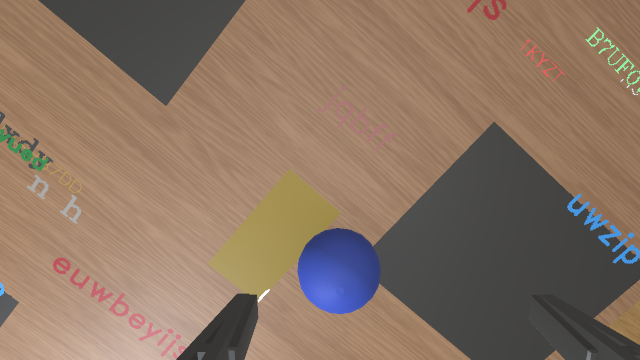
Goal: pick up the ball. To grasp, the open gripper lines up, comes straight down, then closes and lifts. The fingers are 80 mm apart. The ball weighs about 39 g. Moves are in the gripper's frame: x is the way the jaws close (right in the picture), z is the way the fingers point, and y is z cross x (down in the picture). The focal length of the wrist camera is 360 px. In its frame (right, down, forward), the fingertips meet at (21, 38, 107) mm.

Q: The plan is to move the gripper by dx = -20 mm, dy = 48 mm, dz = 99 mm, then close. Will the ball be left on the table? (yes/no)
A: no

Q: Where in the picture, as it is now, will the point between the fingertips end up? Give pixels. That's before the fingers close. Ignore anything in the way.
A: (328, 286)
